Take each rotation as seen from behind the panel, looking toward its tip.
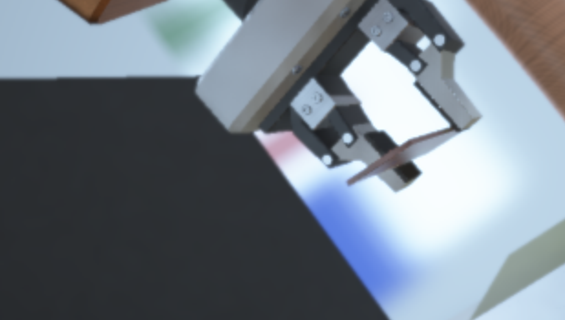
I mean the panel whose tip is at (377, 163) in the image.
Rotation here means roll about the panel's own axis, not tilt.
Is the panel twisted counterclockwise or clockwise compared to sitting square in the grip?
Counterclockwise
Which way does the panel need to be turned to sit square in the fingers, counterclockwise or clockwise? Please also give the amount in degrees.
Clockwise, 11°
